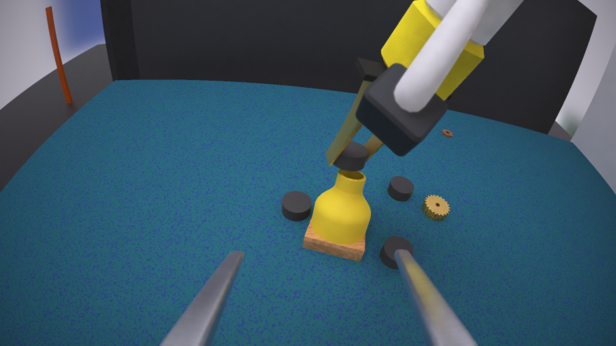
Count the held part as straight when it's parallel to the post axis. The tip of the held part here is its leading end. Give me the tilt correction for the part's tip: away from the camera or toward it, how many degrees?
Toward the camera, 10°
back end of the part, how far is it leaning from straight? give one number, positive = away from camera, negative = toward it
-10°
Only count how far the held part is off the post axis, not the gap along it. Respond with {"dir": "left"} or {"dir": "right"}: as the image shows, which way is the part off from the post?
{"dir": "left"}
